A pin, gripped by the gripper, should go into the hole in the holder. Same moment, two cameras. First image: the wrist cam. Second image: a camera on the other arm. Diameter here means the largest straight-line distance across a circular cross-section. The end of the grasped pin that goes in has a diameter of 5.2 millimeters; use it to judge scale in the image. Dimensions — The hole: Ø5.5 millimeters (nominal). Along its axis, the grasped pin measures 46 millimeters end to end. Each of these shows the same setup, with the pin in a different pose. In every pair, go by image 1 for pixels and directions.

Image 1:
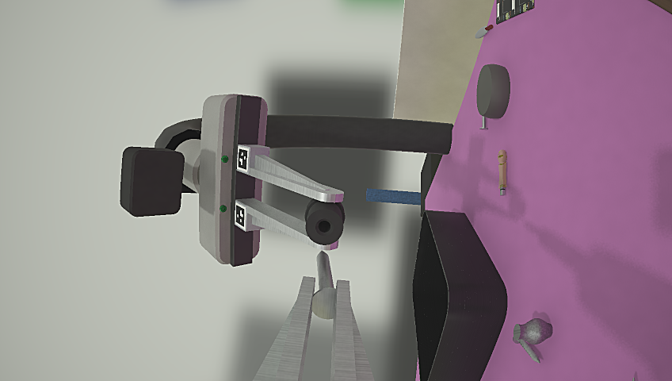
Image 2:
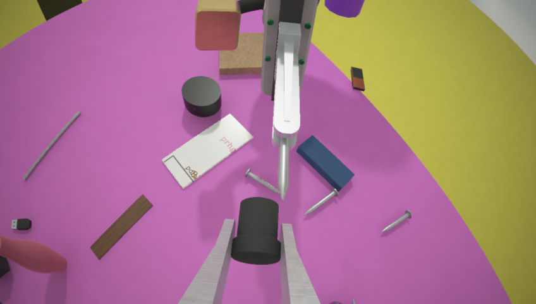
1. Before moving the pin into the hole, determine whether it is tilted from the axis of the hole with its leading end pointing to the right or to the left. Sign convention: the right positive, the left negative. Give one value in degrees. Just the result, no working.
-4
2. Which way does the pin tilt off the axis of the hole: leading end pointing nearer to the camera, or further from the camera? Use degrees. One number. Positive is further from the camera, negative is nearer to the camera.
-1
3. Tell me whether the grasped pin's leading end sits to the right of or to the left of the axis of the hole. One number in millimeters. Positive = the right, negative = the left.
-1
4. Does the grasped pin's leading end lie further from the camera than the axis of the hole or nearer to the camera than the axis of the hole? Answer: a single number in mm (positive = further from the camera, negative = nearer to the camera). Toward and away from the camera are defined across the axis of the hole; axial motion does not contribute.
10

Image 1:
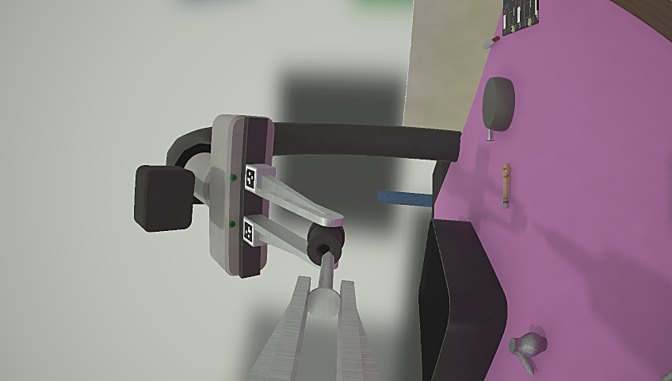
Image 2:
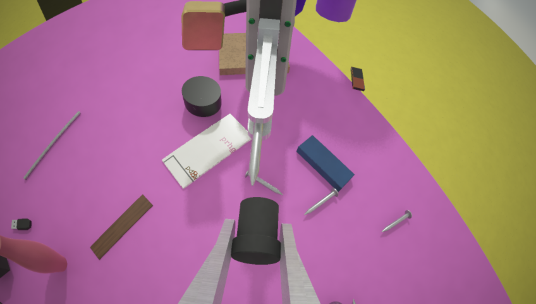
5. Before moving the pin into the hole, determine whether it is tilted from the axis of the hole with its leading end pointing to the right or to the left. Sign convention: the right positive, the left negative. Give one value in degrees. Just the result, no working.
0
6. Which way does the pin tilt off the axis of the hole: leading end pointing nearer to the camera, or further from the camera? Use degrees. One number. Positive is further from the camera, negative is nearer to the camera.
0
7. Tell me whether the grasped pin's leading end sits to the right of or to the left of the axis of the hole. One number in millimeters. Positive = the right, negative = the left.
2
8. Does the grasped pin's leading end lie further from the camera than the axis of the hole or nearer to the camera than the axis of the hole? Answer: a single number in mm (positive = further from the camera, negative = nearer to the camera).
-4

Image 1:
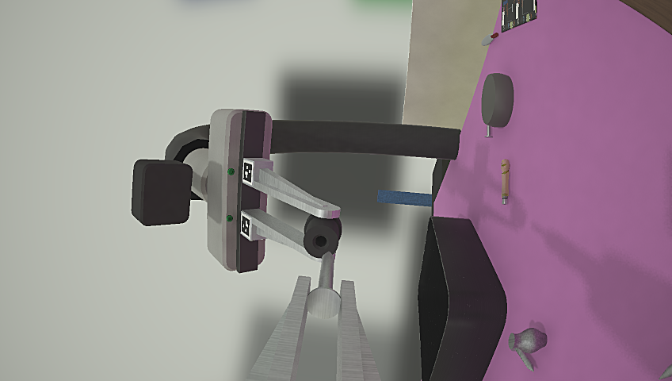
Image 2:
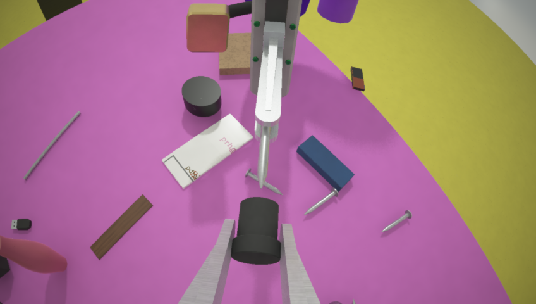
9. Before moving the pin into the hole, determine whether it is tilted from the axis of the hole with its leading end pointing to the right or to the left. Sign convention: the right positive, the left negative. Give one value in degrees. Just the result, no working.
0
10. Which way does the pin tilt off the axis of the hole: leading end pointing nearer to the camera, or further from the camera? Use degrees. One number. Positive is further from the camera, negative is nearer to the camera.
0
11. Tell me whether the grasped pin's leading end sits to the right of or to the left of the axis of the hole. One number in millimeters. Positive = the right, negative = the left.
4
